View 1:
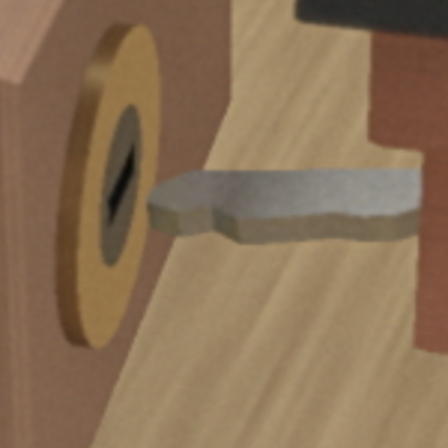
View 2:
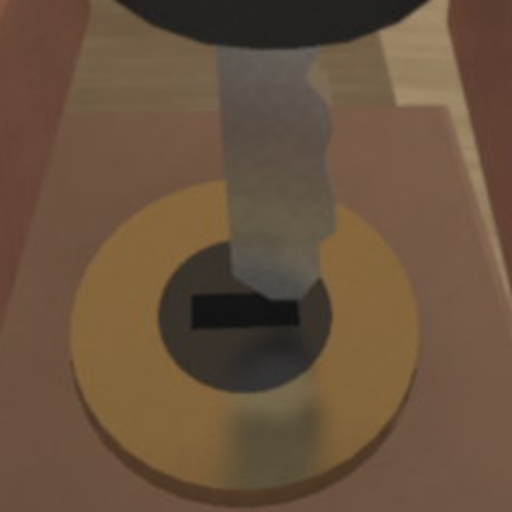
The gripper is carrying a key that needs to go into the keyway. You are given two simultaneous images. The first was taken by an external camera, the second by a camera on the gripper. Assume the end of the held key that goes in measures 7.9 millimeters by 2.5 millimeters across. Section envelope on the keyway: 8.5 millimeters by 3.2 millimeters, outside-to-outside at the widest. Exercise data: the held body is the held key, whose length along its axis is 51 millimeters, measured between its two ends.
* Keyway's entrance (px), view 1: [120, 185]
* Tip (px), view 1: [150, 207]
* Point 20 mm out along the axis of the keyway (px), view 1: [352, 214]
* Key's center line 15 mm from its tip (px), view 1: [327, 206]
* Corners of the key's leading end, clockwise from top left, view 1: [151, 187], [154, 213], [149, 228], [145, 202]
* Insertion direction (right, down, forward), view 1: [-0.99, -0.11, 0.10]
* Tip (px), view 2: [285, 283]
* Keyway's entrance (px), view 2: [245, 310]
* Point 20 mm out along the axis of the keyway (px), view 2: [247, 114]
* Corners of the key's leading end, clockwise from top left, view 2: [270, 268], [300, 268], [301, 298], [270, 299]
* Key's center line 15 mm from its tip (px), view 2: [281, 154]
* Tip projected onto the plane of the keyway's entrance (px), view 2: [284, 313]
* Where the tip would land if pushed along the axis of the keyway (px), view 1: [111, 203]

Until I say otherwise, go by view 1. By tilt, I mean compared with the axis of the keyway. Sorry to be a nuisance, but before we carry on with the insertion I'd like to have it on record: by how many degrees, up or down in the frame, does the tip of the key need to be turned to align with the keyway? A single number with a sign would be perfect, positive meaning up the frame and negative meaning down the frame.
+7°

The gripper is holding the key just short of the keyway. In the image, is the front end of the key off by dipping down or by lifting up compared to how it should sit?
down

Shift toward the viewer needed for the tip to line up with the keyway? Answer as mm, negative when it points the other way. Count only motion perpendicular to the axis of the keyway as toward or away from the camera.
-2.8

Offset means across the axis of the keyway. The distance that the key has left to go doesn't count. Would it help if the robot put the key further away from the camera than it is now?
Yes

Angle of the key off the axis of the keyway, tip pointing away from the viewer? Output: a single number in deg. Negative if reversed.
1

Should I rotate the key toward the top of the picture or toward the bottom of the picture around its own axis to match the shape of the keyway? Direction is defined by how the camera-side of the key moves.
Down

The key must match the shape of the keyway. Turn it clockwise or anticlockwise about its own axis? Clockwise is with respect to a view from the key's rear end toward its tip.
Anticlockwise
